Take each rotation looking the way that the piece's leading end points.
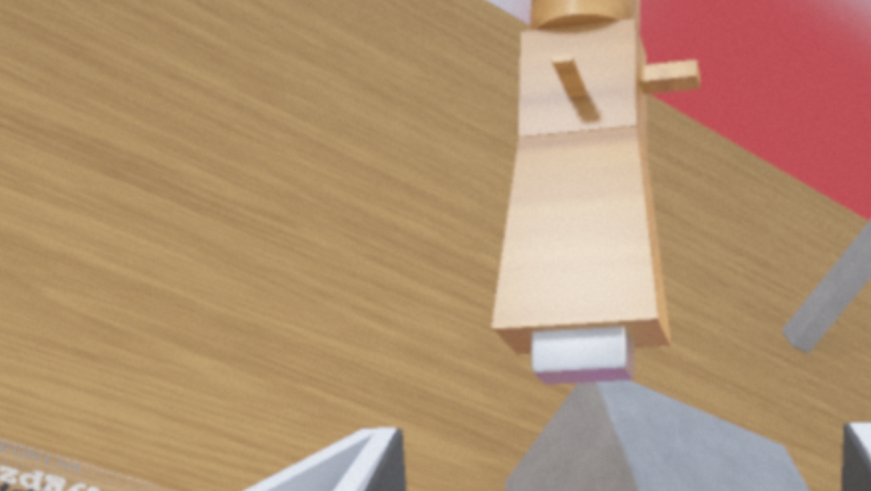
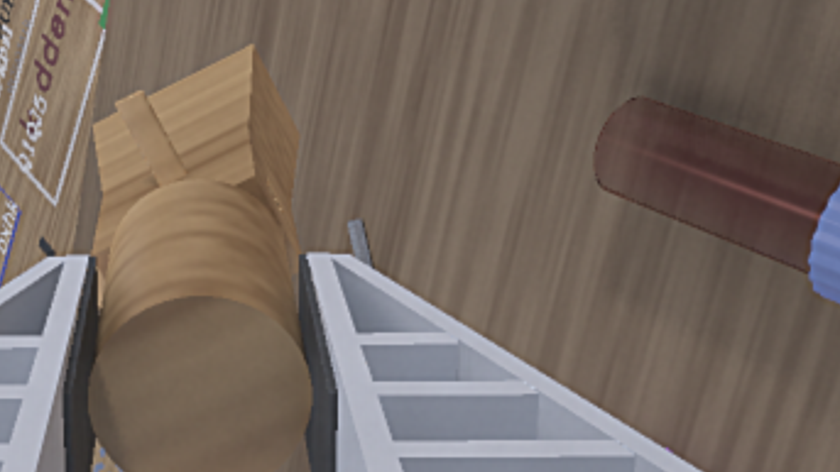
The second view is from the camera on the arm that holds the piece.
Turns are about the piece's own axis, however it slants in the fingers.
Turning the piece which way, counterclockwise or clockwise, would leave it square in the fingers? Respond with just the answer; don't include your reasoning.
Clockwise
